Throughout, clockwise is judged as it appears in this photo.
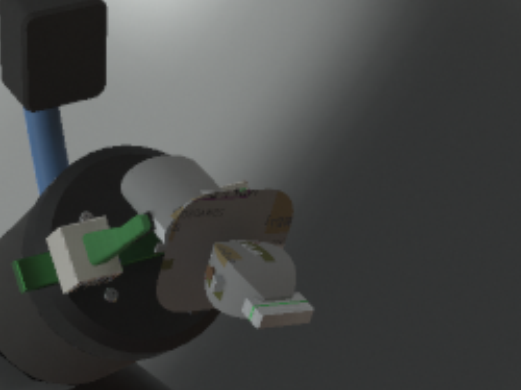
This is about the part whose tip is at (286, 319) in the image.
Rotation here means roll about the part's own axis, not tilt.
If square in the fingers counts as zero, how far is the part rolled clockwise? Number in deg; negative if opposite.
12
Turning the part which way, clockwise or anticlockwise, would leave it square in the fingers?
Anticlockwise
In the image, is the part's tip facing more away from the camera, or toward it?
Toward
